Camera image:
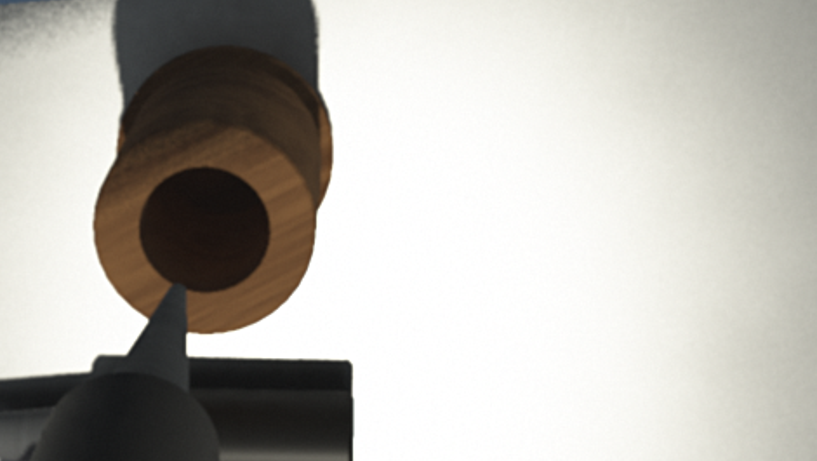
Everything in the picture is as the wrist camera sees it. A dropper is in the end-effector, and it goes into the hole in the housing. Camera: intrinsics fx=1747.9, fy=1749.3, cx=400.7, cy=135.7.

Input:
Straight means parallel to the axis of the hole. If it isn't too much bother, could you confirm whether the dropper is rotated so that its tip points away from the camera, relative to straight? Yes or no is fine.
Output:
No
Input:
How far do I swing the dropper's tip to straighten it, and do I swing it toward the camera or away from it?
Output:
3°, away from the camera
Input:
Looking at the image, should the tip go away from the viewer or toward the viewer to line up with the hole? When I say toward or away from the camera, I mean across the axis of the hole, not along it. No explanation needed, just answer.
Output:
away
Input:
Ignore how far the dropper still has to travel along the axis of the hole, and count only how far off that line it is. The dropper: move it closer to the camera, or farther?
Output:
Farther
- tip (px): (177, 292)
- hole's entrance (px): (204, 230)
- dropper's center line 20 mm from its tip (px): (156, 364)
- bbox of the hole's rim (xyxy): [139, 166, 270, 292]
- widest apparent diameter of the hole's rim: 132 px
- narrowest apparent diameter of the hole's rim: 125 px
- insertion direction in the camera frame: [-0.03, -0.23, 0.97]
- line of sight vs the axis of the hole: 17 degrees
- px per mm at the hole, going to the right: 7.6
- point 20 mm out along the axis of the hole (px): (191, 276)
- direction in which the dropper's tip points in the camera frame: [-0.02, -0.27, 0.96]
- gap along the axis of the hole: 40 mm
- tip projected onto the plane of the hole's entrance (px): (205, 196)
